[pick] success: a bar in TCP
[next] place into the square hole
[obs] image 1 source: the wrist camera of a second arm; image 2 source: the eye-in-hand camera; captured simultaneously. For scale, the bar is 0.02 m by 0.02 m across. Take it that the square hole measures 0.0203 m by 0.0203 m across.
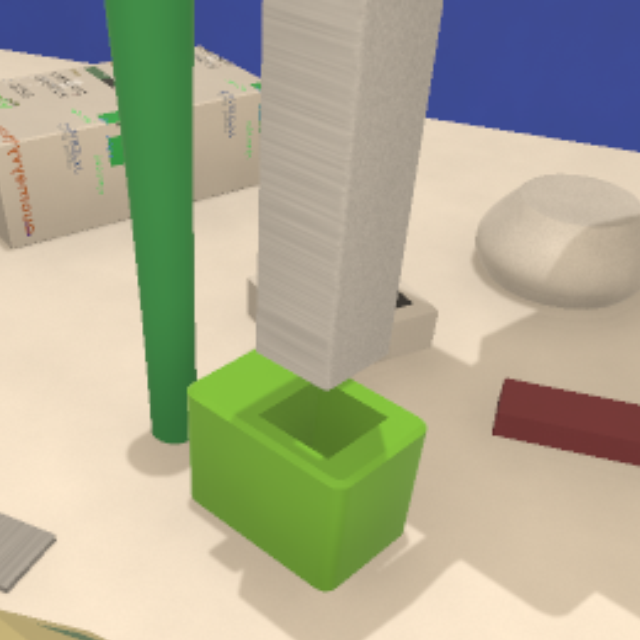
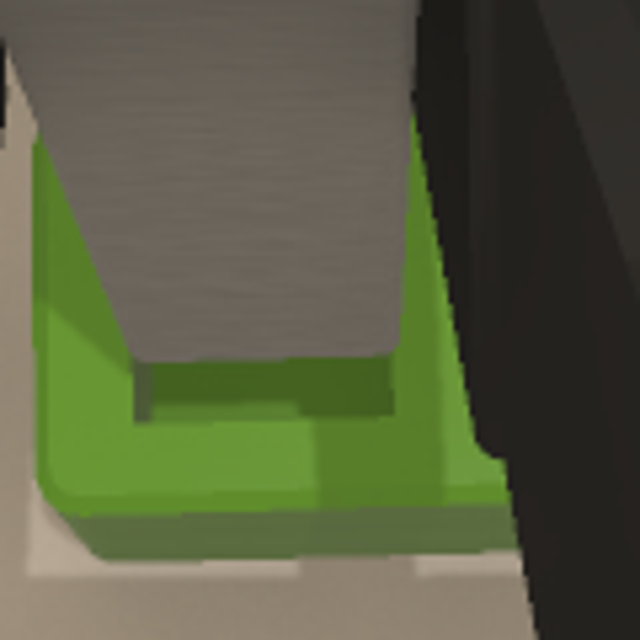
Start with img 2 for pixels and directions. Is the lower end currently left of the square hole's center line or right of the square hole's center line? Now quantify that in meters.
0.0009 m right
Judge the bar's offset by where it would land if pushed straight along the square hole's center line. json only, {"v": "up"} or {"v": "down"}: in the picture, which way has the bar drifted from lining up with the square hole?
{"v": "up"}
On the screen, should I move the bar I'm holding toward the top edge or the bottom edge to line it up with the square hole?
bottom
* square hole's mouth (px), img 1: (323, 416)
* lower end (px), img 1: (322, 351)
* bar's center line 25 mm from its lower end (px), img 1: (333, 229)
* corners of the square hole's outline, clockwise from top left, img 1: (258, 415), (319, 377), (388, 417), (328, 459)
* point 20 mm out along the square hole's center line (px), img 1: (332, 335)
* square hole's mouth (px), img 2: (258, 287)
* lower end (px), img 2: (258, 220)
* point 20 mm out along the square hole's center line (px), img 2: (244, 233)
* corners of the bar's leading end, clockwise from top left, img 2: (121, 91), (385, 82), (401, 355), (127, 363)
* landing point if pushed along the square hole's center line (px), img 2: (269, 266)
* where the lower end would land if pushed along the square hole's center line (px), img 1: (315, 417)
